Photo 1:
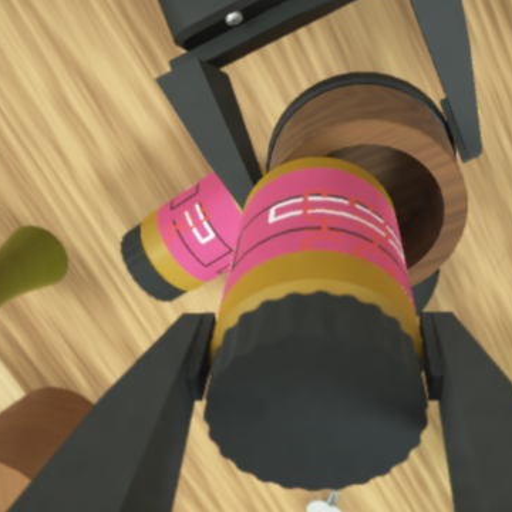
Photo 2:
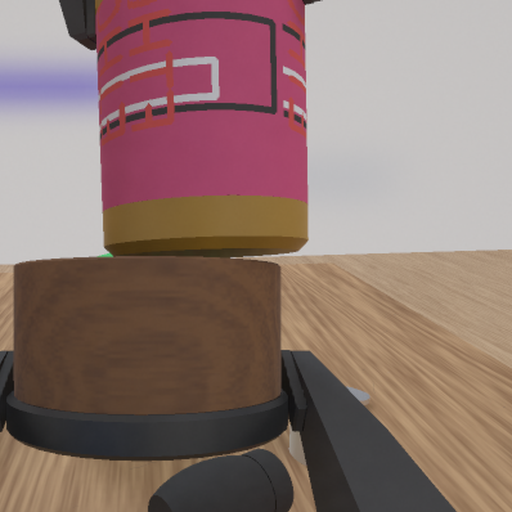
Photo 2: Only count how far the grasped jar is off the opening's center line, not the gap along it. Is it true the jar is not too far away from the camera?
Yes

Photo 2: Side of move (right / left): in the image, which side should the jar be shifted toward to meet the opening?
Left

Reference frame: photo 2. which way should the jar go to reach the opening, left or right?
left

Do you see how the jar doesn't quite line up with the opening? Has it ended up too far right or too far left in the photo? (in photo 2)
It's ended up too far right.

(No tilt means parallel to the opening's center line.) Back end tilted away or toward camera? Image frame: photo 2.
toward

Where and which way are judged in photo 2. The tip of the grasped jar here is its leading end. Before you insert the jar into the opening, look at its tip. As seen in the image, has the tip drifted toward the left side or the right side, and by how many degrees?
The right side, 2 degrees

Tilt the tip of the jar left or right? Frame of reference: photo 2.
Left
